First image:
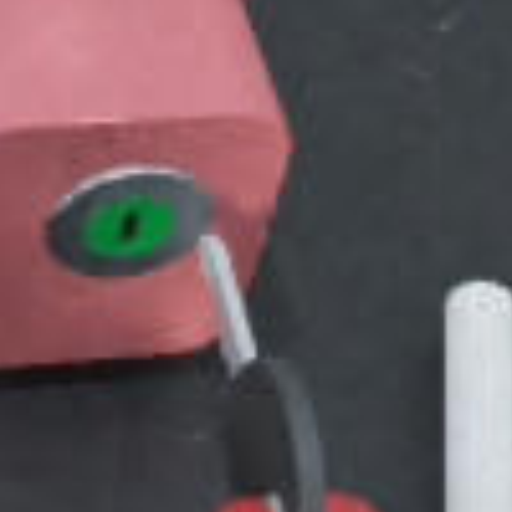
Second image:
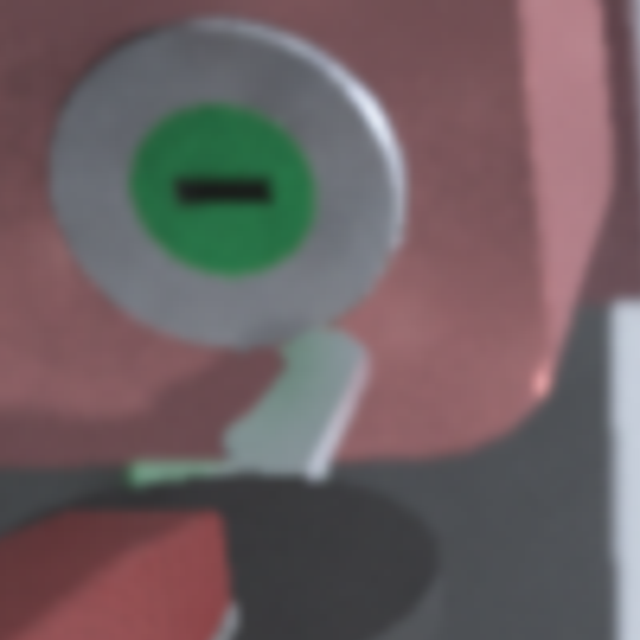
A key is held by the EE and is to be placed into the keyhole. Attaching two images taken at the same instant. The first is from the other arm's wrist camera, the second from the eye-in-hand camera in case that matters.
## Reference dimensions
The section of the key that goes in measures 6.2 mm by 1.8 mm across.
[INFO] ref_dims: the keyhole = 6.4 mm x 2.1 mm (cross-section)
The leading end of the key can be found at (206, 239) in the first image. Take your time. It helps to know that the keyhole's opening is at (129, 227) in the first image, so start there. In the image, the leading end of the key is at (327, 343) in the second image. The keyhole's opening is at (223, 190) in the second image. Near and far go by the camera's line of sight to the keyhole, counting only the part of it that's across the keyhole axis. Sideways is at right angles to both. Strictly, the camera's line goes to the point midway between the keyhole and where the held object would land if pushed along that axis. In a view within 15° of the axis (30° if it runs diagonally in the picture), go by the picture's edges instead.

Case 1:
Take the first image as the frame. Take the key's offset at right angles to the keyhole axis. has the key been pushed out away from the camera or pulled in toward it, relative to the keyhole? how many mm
pulled in toward the camera, 5 mm
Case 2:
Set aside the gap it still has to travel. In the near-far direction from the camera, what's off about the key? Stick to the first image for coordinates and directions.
It's too near the camera.
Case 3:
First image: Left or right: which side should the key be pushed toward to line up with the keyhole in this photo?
left
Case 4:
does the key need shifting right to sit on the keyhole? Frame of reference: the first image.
no
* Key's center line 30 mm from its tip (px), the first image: (263, 440)
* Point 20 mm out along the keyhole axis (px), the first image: (163, 349)
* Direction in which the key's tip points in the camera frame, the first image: [-0.10, -0.75, 0.66]
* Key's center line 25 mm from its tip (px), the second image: (235, 522)
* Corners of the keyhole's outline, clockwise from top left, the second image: (171, 177), (271, 174), (274, 204), (176, 206)
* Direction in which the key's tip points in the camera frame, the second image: [0.00, -0.37, 0.93]
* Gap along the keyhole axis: 9 mm
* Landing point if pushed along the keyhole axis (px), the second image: (355, 286)
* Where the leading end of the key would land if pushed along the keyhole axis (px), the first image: (189, 185)
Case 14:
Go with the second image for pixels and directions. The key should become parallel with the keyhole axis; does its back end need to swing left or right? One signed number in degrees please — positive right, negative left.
0.5
